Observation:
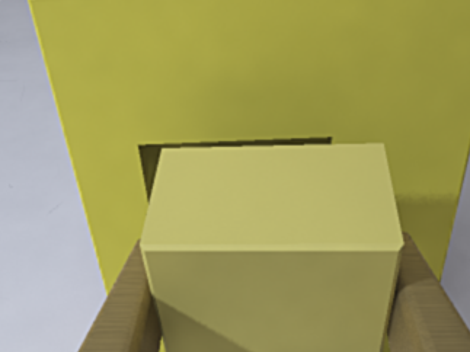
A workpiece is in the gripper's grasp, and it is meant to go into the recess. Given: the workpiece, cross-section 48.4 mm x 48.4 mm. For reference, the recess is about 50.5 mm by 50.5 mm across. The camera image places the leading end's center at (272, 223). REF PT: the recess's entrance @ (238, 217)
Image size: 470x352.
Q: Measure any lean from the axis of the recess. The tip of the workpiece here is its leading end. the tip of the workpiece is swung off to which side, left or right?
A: right
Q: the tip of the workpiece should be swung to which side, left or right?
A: left
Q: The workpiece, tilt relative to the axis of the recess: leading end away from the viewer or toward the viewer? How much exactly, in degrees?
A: 5 degrees toward
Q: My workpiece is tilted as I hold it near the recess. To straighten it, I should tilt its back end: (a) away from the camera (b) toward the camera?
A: b
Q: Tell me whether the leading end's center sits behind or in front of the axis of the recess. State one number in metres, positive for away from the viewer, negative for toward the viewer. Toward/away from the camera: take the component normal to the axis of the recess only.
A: -0.0122
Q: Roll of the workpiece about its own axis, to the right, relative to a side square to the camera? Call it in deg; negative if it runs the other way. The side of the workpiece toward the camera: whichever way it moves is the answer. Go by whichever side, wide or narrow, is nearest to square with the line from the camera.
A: -2
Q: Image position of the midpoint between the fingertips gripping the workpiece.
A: (270, 255)
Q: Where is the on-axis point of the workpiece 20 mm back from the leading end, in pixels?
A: (270, 283)
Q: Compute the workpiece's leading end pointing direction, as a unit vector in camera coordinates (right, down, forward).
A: [0.09, -0.71, 0.70]
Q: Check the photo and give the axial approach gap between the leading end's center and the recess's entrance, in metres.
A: 0.0179
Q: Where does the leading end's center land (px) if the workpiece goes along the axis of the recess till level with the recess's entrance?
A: (270, 182)
